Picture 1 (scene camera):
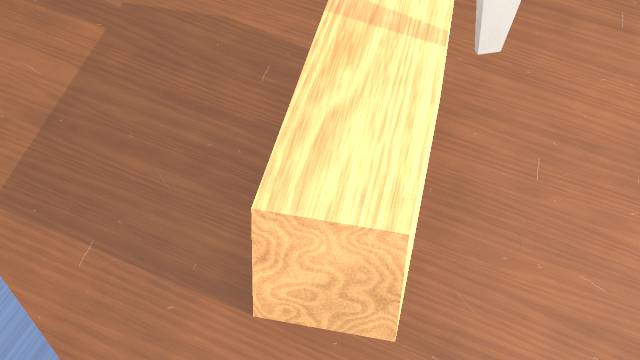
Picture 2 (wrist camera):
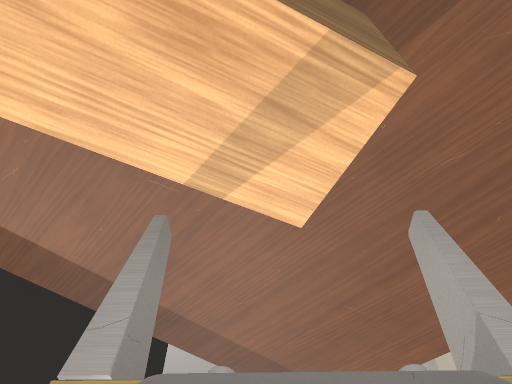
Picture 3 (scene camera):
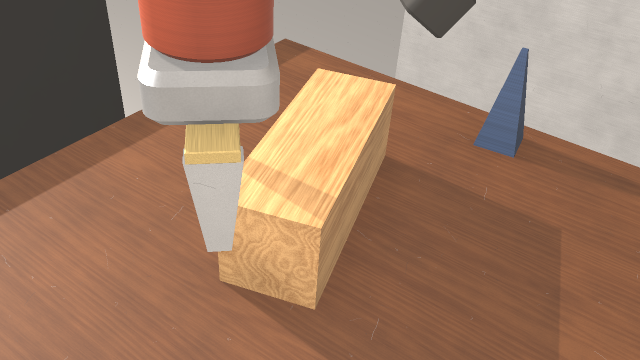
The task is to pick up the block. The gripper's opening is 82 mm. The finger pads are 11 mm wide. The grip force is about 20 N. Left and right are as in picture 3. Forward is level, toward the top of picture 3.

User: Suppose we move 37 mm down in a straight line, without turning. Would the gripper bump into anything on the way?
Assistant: No.
